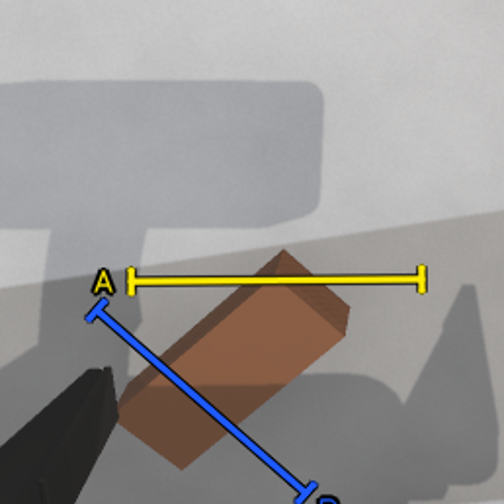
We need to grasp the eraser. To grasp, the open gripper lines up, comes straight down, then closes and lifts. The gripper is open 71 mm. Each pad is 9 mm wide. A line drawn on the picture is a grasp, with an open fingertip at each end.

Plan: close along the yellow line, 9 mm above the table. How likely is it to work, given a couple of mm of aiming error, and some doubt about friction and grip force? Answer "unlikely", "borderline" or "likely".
unlikely
